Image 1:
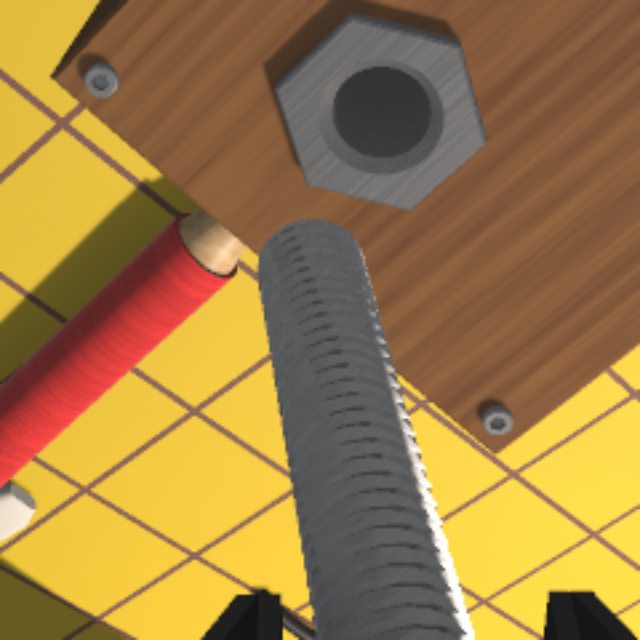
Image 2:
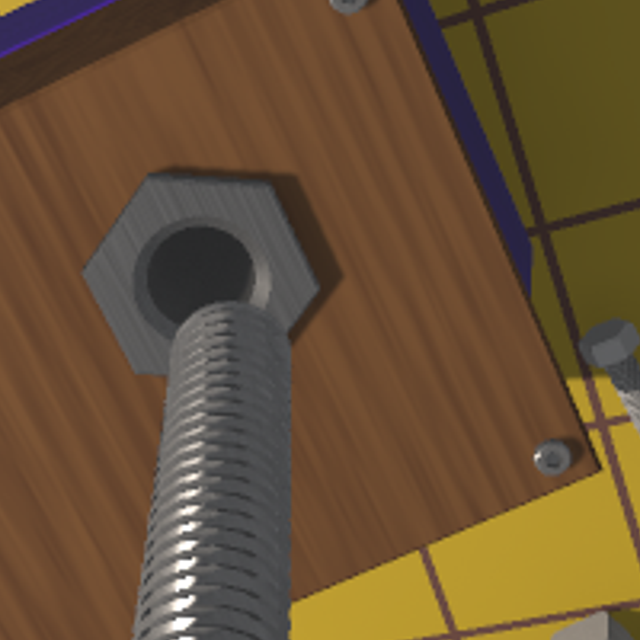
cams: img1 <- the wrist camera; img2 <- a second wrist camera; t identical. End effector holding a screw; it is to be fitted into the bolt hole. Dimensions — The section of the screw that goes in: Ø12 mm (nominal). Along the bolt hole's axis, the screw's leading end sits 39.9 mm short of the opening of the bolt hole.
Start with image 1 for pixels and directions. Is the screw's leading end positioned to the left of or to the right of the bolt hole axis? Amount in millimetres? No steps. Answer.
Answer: 6.3 mm left
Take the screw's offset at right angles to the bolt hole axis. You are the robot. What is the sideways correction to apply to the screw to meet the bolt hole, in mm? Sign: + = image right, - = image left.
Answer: +6.3 mm
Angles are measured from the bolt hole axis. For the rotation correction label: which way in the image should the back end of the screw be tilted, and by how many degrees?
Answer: Left, 11°
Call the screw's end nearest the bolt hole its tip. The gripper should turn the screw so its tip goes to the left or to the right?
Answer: So the tip goes to the right.
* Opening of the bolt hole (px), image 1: (381, 117)
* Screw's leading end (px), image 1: (309, 263)
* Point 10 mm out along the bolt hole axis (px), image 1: (378, 149)
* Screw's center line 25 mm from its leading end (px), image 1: (338, 394)
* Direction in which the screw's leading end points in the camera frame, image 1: [-0.15, -0.45, 0.88]
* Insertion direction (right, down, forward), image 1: [0.04, -0.45, 0.89]
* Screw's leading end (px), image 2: (232, 351)
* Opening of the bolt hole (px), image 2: (201, 282)
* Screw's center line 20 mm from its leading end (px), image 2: (223, 468)
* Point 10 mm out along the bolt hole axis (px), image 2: (203, 309)
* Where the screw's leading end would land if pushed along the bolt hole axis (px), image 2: (219, 236)
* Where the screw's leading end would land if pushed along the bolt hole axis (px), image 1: (334, 116)
